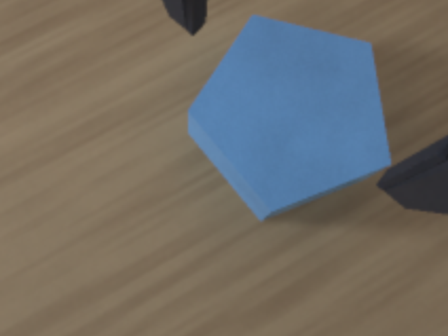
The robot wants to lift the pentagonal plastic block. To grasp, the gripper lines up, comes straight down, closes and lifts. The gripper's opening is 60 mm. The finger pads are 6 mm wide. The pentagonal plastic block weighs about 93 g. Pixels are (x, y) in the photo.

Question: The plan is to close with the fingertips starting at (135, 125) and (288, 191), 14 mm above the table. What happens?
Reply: A finger hits the pentagonal plastic block on the way in.
